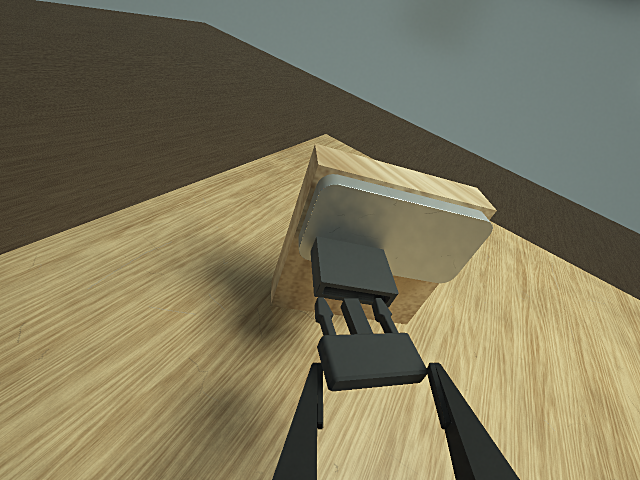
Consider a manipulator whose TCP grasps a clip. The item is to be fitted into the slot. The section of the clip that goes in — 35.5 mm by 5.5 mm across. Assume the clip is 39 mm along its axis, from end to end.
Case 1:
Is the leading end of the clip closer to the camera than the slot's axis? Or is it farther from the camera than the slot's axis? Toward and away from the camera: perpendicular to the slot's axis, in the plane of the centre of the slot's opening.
Closer
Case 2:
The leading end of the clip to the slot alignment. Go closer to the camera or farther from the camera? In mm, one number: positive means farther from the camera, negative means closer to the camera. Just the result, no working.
12.5
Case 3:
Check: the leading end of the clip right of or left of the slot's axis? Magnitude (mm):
Left, 4.4 mm
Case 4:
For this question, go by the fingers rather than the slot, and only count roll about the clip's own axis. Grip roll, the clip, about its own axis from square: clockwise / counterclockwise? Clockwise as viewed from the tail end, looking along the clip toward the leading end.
Clockwise
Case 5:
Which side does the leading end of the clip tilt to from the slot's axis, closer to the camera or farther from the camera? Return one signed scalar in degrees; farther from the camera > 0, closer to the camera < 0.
-0.1
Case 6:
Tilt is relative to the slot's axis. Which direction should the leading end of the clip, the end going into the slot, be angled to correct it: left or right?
right
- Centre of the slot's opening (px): [356, 295]
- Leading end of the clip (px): [348, 302]
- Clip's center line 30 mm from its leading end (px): [372, 361]
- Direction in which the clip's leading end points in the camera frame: [-0.23, -0.60, 0.76]
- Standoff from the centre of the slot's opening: 13.0 mm
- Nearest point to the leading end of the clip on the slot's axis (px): [361, 316]
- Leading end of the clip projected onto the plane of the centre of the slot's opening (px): [345, 280]
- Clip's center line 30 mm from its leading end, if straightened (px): [360, 364]
